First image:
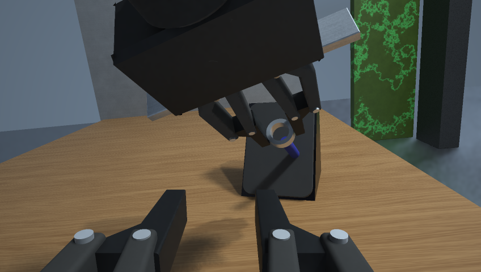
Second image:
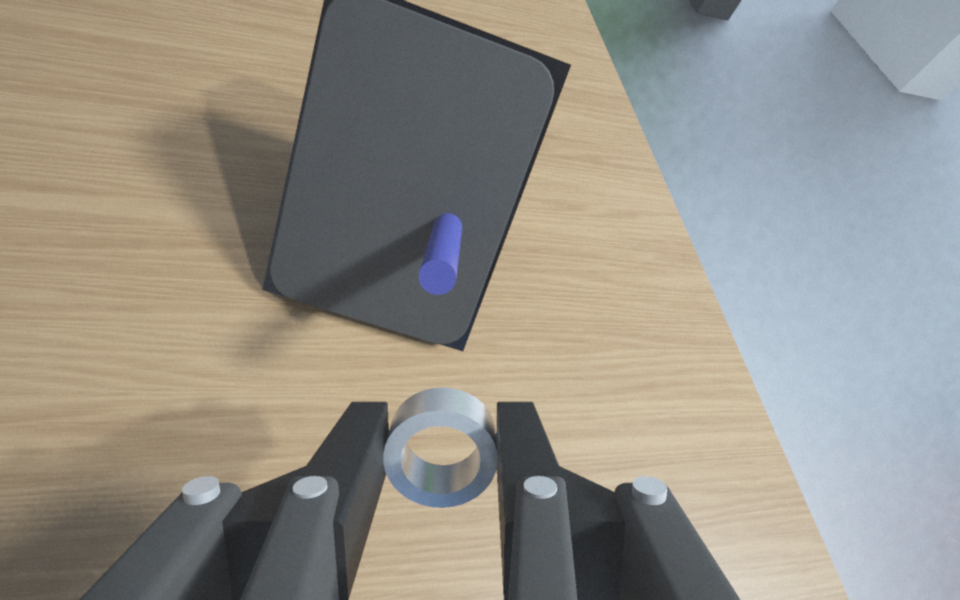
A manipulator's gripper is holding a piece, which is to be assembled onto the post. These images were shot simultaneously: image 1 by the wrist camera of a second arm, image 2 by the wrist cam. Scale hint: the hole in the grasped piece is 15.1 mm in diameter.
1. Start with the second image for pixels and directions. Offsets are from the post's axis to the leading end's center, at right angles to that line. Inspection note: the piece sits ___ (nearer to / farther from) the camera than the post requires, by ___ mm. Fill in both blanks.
Farther from, 12 mm
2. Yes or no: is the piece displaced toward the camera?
No
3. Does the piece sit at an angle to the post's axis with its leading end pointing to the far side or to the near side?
far side
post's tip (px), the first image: (285, 141)
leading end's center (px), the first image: (281, 135)
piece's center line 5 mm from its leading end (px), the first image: (280, 133)
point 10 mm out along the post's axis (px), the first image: (283, 139)
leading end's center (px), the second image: (442, 433)
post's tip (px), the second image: (437, 277)
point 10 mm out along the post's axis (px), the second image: (434, 289)
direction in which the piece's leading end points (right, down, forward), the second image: [-0.02, -0.33, 0.94]
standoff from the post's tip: 59 mm
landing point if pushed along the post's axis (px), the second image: (454, 316)
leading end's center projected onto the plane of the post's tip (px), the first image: (293, 151)
